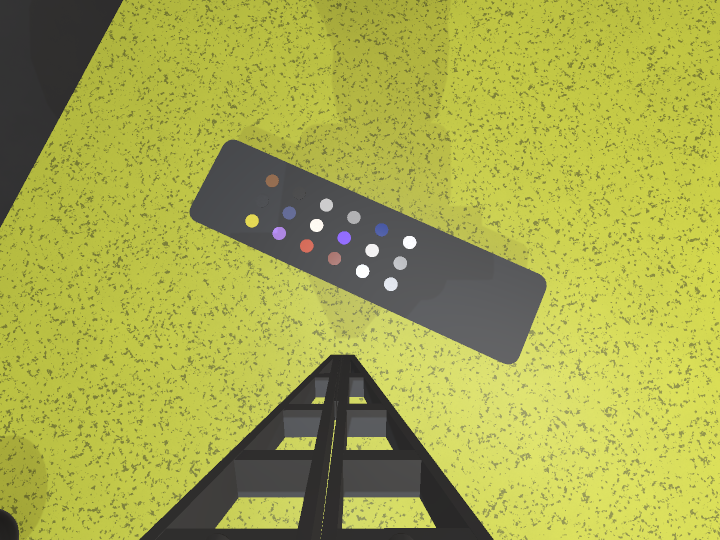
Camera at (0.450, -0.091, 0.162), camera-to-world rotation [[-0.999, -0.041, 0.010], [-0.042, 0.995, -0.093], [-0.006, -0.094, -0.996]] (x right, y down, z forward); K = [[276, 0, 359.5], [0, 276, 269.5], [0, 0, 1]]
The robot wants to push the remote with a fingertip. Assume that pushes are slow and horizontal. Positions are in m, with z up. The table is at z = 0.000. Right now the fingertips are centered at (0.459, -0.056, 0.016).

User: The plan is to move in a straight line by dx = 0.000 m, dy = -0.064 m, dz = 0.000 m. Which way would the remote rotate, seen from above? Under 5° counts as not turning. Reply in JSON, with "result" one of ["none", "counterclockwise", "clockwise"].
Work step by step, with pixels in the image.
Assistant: The push goes from (342, 361) to (347, 238).
In the image, it goes mostly up.
The center of mass is at (364, 250).
The push's line passes left of the center of mass.
Pushing up, left of the center of mass, turns it clockwise.
Answer: {"result": "clockwise"}

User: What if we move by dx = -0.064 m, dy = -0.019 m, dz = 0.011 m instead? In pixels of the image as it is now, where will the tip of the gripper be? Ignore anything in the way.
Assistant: (475, 333)

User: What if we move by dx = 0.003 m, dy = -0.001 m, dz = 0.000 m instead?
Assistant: (336, 358)

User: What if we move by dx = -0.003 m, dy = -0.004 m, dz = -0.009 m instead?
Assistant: (350, 350)

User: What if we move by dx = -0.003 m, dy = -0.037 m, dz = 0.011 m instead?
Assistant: (351, 290)

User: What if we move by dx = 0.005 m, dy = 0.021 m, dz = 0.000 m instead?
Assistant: (331, 403)
